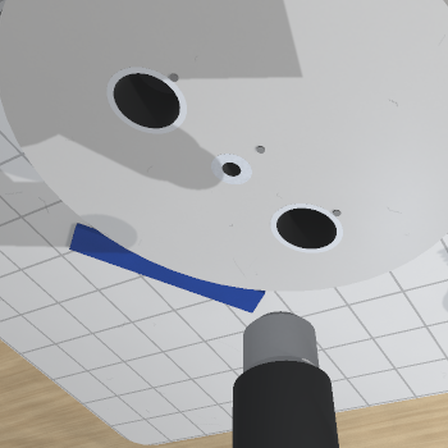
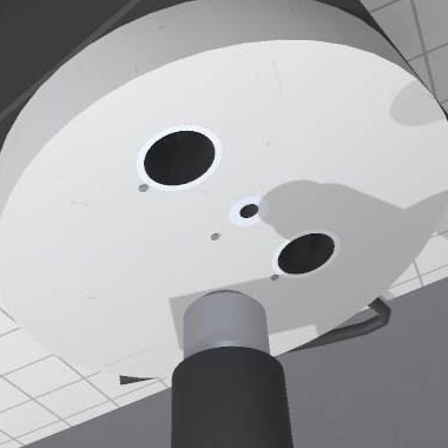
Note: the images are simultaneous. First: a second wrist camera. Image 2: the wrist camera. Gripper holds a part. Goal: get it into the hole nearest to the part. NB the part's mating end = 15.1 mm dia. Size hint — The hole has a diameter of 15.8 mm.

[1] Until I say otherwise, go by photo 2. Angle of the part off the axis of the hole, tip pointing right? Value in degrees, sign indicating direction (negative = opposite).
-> +12
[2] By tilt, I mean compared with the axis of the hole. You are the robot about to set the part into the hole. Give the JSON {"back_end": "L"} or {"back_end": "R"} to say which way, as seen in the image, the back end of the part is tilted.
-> {"back_end": "L"}
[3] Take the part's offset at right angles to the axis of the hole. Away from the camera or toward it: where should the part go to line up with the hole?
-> Toward it
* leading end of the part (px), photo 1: [278, 326]
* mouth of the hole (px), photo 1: [306, 229]
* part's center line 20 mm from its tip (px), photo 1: [283, 418]
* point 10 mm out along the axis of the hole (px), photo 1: [301, 259]
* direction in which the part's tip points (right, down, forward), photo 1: [-0.04, -0.62, 0.78]
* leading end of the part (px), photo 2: [224, 307]
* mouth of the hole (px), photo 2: [179, 158]
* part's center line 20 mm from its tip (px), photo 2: [230, 412]
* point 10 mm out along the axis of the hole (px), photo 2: [190, 191]
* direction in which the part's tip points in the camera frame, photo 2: [-0.04, -0.62, 0.78]
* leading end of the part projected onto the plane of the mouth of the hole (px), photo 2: [183, 181]
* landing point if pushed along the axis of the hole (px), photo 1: [300, 210]
